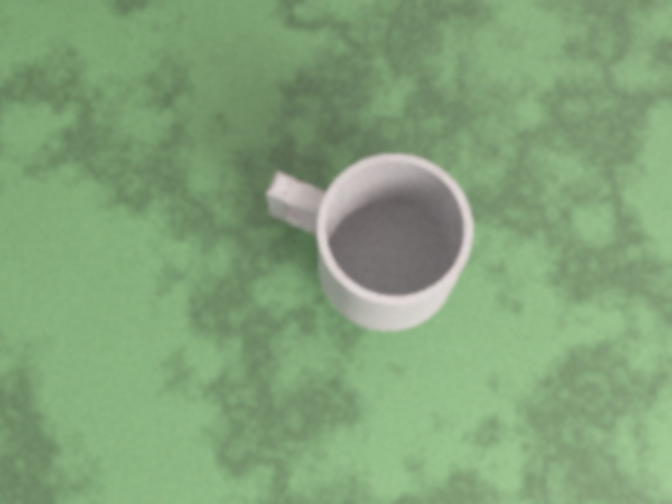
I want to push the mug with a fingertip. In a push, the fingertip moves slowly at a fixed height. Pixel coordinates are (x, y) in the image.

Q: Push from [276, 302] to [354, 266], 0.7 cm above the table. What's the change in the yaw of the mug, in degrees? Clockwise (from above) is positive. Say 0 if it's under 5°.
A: 0
